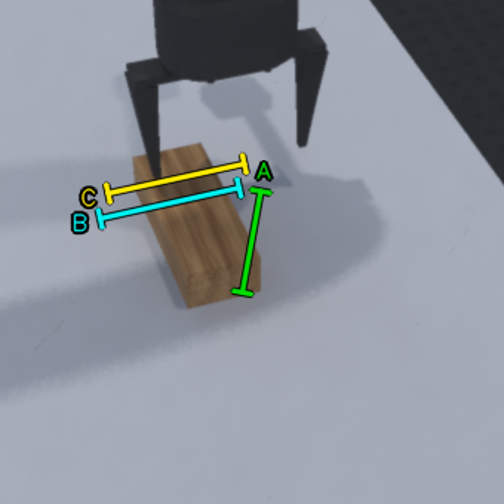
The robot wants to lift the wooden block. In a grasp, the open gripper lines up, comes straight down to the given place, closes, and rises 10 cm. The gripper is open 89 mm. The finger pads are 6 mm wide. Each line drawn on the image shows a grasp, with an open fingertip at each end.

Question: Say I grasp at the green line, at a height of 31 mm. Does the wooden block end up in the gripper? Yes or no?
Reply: No
